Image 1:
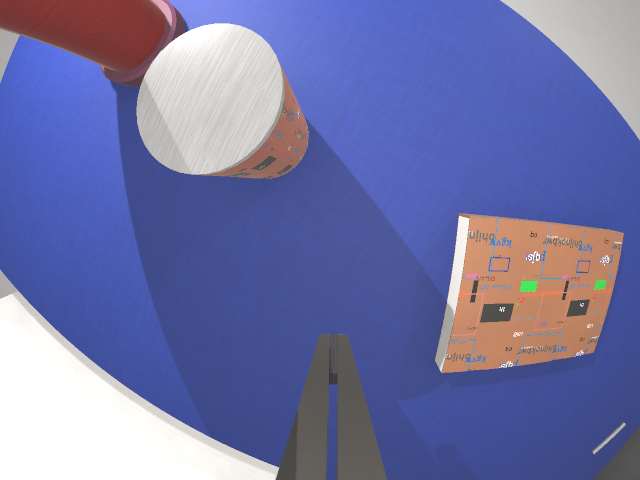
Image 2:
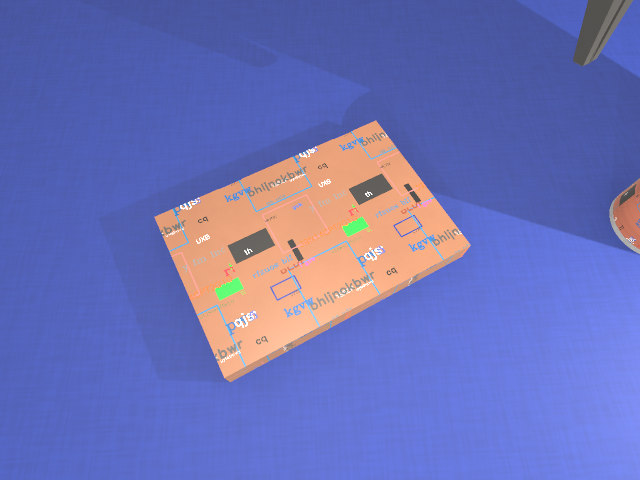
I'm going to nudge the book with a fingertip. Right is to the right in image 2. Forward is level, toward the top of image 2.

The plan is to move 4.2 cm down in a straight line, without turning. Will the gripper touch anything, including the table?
No
